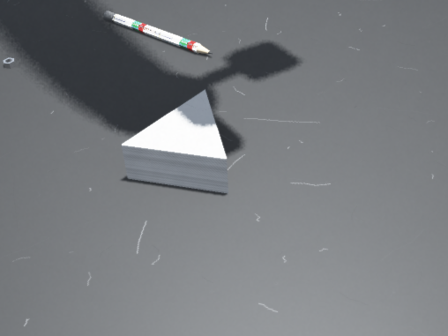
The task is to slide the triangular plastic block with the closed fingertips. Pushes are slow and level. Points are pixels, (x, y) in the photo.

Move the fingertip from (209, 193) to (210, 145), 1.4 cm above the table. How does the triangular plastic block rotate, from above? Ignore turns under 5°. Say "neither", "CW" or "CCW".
CCW

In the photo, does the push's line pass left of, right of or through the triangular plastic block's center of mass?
Right of it

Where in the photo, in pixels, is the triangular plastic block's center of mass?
(186, 146)
